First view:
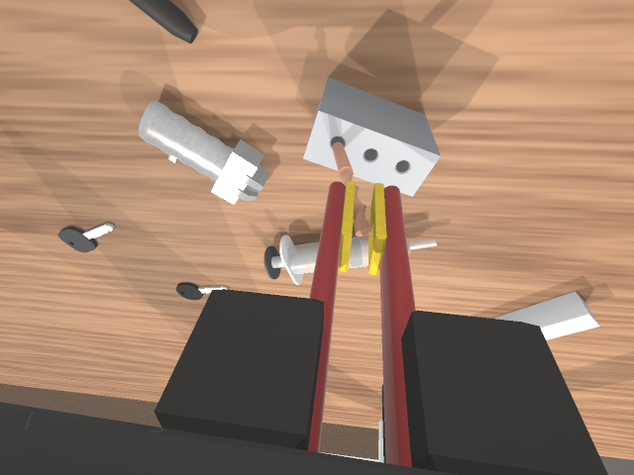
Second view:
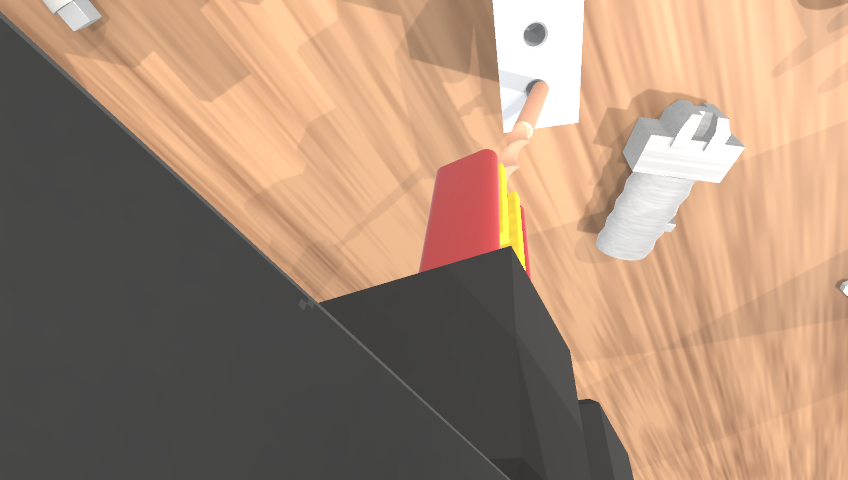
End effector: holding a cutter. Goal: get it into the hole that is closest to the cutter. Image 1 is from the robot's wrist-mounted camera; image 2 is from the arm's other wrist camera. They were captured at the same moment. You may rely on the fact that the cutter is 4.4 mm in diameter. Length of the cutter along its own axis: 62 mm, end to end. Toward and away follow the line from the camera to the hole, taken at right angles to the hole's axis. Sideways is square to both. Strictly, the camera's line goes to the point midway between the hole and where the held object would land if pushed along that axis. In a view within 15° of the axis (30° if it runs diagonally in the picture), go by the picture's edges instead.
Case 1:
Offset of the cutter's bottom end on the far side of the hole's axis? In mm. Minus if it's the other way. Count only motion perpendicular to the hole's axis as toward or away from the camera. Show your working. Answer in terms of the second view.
The second view: leading end at (540, 89), hole at (535, 91)
The first view: leading end at (337, 147), hole at (337, 143)
Let g be the gap along the axis, d the offset away from the second view's camera, and s the offset to the right in the second view
s ≈ 1.2 mm
In the second view it looks 0.0 mm out along the axis: 0.38 g + 0.92 d - 0.01 s = 0.0
In the first view it looks 1.4 mm out along the axis: 0.45 g - 0.02 d + 0.89 s = 1.4
Solving: g = 0.7 mm, d = -0.3 mm
Answer: -0.3
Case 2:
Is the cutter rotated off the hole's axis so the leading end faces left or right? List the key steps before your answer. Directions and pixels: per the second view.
Leading end at (540, 89)
30 mm back along its center line: (520, 136)
If it were straight, that would be at (555, 143)
The difference has a component of 31.6 px left
At about 5.05 px/mm, that's 31.6 / 5.05 = 6.3 mm
Its rear end leans asin(6.3 / 30) = 12° that way, so its leading end points right
Answer: right
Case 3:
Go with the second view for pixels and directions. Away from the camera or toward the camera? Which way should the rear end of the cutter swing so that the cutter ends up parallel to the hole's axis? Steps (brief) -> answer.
Leading end at (540, 89)
30 mm back along its center line: (520, 136)
If it were straight, that would be at (555, 143)
The difference has a component of 15.7 px toward the camera
At about 4.23 px/mm, that's 15.7 / 4.23 = 3.7 mm
Its rear end leans asin(3.7 / 30) = 7° that way, so its leading end points away from the camera
Answer: away
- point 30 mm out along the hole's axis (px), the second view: (548, 145)
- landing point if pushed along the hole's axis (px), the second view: (540, 88)
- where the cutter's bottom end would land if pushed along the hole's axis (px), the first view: (337, 146)
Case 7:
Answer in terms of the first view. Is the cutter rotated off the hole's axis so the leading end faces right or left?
left
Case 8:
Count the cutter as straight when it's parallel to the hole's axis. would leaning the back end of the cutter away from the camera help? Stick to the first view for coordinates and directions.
yes
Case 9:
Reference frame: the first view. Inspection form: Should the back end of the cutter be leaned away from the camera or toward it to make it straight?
The back end should be leaned 12° away from the camera.
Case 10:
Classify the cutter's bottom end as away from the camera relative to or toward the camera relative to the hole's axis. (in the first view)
away
